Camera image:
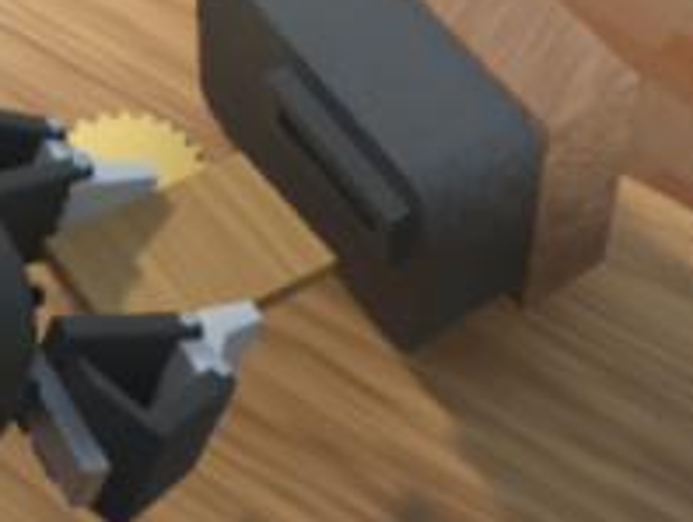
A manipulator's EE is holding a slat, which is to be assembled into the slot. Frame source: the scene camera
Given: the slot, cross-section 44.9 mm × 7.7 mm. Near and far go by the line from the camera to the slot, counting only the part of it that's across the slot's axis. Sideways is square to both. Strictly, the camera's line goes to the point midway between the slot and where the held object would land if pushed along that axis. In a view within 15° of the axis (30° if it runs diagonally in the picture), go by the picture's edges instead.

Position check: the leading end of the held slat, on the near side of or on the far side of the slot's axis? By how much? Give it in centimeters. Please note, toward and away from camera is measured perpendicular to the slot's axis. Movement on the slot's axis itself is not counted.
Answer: Unclear from this view: probably between 0.00 cm and 1.10 cm to the far side. I'd look again from closer, or from another side.
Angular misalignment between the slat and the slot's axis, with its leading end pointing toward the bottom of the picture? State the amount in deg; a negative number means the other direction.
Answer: 3
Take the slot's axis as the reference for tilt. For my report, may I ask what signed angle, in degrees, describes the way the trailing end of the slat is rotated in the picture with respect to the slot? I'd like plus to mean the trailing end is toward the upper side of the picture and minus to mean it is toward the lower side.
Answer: +3°
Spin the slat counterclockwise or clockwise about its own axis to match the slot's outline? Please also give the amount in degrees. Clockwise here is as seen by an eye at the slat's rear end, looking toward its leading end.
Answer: Clockwise, 2°
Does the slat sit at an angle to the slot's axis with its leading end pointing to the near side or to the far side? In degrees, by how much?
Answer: Far side, 9°
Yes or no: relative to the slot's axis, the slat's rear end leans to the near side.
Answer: Yes
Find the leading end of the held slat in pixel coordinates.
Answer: [286, 211]
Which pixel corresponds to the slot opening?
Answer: [324, 170]
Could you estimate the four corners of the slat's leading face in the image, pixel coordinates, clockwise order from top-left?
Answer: [241, 152], [336, 259], [333, 275], [238, 167]
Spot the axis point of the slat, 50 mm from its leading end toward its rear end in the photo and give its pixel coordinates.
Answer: [123, 289]
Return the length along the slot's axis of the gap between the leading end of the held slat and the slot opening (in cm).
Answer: 1.19 cm
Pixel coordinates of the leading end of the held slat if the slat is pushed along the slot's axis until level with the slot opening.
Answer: [323, 190]
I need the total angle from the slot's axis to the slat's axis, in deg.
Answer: 10°
